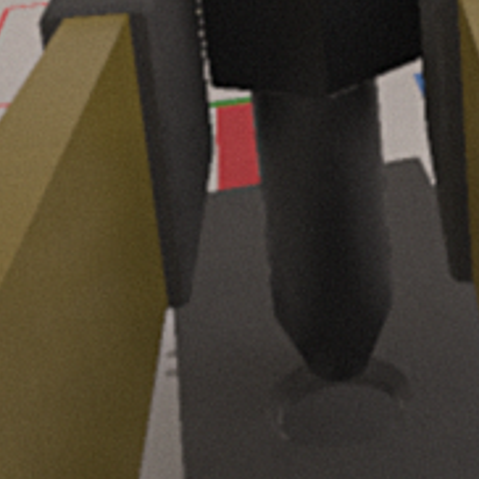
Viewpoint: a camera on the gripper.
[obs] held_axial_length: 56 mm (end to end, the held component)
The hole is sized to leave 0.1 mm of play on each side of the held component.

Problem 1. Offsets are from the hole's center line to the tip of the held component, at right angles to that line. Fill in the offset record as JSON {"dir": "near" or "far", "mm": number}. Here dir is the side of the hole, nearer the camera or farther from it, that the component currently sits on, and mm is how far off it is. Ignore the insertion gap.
{"dir": "far", "mm": 3.4}
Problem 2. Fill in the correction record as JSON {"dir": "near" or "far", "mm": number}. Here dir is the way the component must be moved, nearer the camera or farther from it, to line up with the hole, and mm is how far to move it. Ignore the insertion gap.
{"dir": "near", "mm": 3.4}
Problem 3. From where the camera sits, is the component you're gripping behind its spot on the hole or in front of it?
Behind
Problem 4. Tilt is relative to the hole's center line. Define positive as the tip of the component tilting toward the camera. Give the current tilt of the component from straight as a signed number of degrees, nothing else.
-2
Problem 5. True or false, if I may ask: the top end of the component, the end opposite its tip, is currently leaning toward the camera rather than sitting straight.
True
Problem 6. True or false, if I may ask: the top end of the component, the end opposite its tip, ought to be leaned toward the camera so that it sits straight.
False
